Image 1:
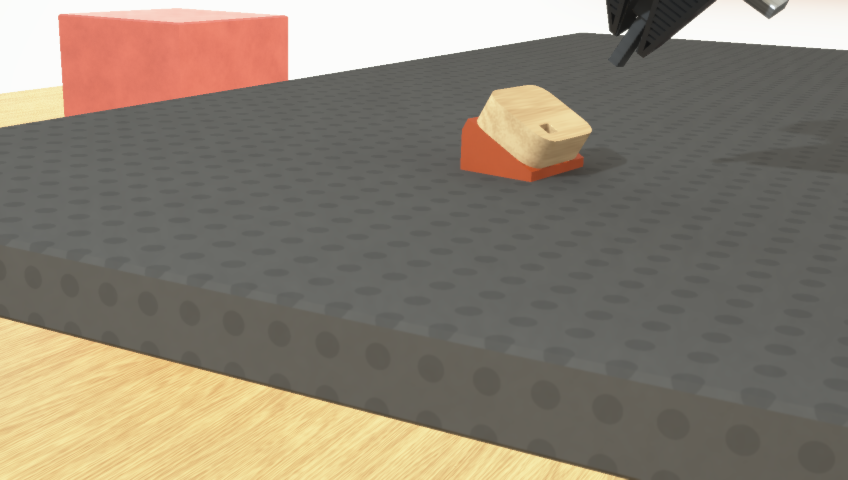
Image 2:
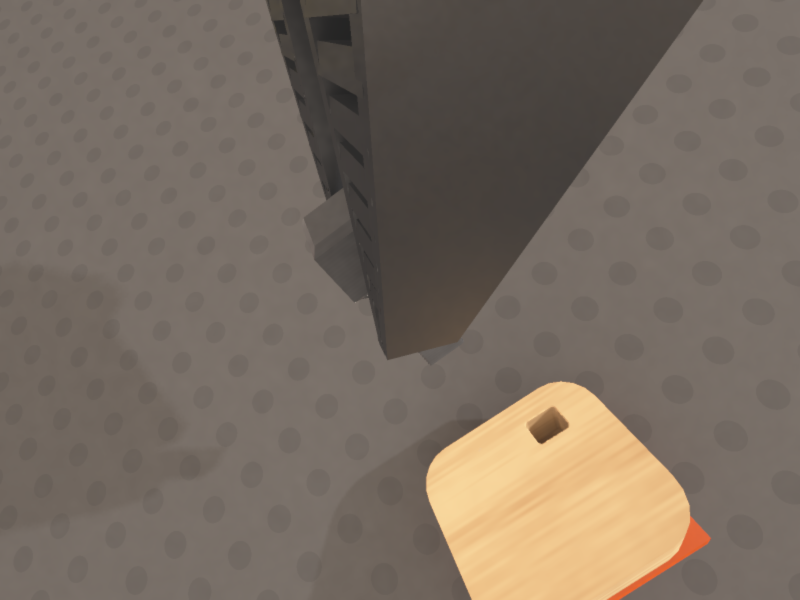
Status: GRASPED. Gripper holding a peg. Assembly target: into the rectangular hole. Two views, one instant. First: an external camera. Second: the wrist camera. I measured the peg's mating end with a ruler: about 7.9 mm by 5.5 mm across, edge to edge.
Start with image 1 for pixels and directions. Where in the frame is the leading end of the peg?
[615, 63]
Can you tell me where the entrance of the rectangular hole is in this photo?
[548, 128]
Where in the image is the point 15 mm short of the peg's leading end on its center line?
[635, 35]
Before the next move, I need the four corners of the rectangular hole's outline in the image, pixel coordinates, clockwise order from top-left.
[538, 125], [548, 123], [558, 131], [549, 133]
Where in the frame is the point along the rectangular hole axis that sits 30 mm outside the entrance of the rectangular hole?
[581, 73]
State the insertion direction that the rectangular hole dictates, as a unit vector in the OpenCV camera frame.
[-0.42, 0.75, 0.51]
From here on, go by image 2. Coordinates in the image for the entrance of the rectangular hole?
[546, 424]
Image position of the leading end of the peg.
[440, 344]
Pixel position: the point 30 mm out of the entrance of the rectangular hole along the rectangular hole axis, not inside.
[522, 362]
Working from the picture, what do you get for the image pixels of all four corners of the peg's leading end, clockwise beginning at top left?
[418, 347], [451, 323], [464, 341], [429, 366]
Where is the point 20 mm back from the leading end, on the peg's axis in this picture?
[388, 277]
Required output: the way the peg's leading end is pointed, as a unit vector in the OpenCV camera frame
[0.48, 0.59, 0.65]
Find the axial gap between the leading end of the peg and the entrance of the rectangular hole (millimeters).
39.4
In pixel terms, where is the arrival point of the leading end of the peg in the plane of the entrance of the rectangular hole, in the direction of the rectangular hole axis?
[492, 426]
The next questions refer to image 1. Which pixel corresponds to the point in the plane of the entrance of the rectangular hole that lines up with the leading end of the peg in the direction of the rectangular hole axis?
[571, 134]
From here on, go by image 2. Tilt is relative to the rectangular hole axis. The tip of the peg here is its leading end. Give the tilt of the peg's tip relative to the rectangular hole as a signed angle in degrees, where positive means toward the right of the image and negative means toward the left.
+4°
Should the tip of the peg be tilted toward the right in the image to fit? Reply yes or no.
no
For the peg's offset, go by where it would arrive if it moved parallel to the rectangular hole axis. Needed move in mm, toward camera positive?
5.2 mm
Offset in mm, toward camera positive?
-5.2 mm
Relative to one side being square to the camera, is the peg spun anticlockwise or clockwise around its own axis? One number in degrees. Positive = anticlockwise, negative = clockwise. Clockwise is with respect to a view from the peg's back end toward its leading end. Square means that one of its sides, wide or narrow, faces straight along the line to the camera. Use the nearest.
-3
